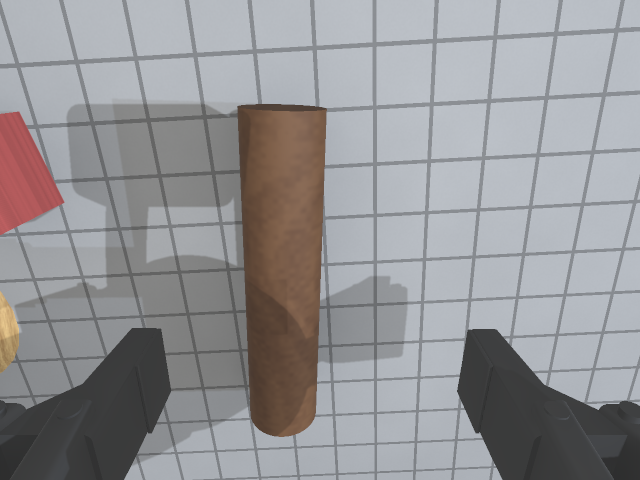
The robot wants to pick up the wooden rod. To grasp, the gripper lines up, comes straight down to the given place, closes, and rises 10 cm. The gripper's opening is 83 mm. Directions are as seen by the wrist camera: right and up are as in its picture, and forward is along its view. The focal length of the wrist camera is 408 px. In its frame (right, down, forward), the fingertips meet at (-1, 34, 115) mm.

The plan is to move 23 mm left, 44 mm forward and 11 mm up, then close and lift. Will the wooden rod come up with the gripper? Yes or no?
Yes
